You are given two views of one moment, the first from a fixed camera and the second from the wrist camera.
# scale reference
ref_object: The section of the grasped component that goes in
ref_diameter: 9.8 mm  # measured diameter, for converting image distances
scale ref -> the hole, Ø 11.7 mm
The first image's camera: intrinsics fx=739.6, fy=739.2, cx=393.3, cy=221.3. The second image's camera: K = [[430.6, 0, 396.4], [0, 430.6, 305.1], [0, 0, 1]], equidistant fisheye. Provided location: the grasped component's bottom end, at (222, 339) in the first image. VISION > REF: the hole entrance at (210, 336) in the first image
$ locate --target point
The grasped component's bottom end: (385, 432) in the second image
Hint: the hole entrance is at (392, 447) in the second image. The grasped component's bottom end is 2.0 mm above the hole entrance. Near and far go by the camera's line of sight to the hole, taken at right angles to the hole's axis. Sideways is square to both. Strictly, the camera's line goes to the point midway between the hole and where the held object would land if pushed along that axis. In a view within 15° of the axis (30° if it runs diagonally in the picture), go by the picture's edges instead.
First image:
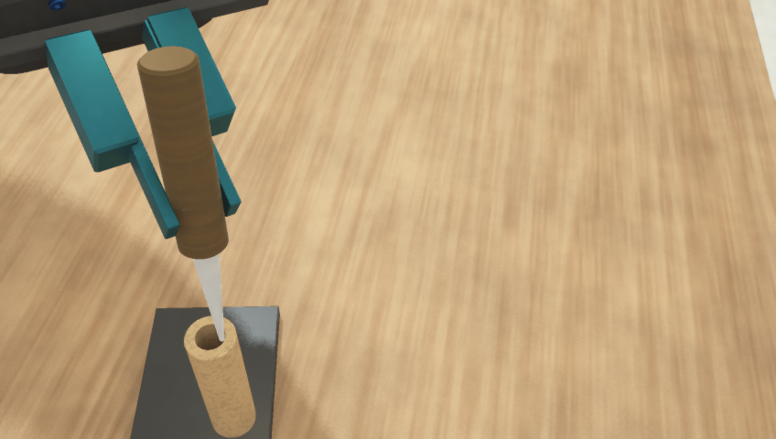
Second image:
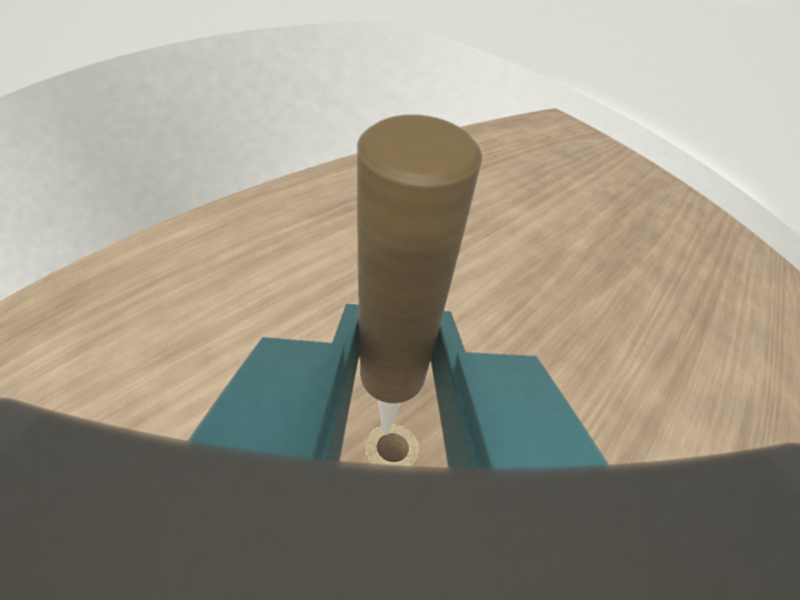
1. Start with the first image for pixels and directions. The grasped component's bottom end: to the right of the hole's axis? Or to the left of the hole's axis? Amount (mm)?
4.0 mm right

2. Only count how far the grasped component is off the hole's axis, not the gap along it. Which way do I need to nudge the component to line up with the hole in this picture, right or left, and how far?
Left, 4.0 mm

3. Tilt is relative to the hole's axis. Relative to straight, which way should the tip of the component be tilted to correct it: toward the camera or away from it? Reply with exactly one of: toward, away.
away

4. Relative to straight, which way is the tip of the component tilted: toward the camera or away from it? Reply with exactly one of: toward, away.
toward

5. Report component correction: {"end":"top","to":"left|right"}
{"end":"top","to":"left"}

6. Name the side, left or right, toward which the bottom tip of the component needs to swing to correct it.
right

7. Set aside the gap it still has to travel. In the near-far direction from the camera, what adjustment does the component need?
Move it farther from the camera.

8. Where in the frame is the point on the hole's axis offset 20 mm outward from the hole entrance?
(201, 307)

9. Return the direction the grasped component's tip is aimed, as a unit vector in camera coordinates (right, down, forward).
[-0.02, 0.77, 0.63]

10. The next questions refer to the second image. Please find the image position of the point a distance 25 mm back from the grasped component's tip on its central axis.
(388, 407)

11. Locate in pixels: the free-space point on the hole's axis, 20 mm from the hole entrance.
(402, 421)

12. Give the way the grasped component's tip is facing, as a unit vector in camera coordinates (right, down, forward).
[-0.06, 0.57, 0.82]

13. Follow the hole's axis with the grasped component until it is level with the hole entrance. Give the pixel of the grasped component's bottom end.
(385, 434)

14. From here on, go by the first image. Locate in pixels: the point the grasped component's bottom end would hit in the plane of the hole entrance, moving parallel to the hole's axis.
(222, 342)

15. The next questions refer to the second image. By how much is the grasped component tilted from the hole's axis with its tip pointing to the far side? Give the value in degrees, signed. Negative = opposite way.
10
